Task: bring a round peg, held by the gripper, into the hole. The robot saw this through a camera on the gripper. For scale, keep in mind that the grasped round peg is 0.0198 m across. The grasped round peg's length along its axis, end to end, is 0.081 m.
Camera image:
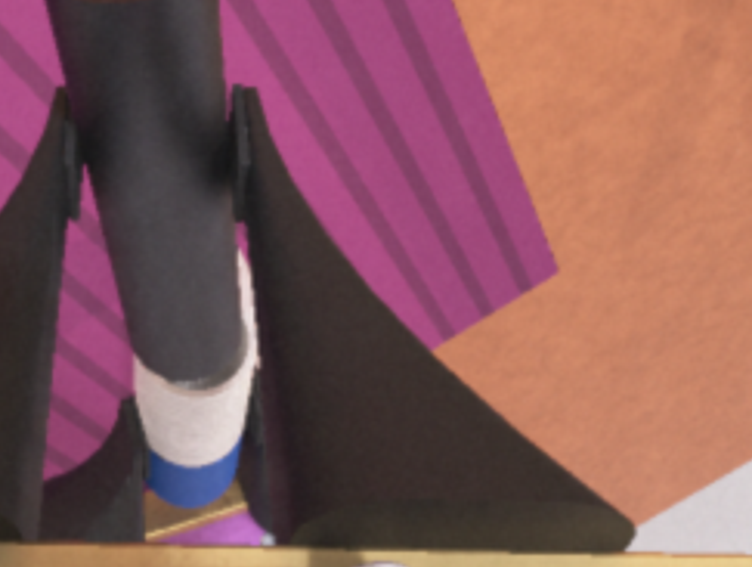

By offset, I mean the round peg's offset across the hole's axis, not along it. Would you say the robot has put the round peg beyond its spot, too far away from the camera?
No
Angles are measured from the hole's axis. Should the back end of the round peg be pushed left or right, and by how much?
Right, 6.2°
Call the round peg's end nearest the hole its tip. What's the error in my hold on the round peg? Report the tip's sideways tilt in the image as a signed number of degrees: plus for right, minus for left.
6.2°
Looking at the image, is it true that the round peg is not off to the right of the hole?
Yes
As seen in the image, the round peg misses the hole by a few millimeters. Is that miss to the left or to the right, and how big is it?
To the left, 1.8 mm
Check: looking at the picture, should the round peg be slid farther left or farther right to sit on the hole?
Farther right
